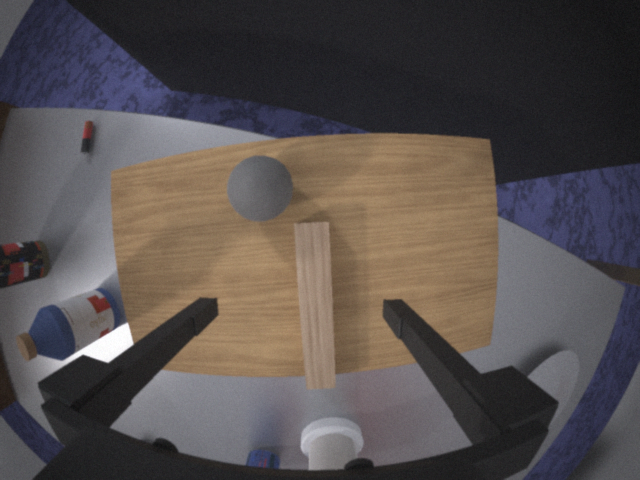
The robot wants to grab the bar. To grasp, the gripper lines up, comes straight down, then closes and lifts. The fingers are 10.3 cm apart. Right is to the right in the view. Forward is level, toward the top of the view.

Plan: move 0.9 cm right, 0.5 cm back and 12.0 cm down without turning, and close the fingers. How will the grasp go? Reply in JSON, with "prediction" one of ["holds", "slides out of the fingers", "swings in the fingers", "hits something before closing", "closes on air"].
{"prediction": "holds"}
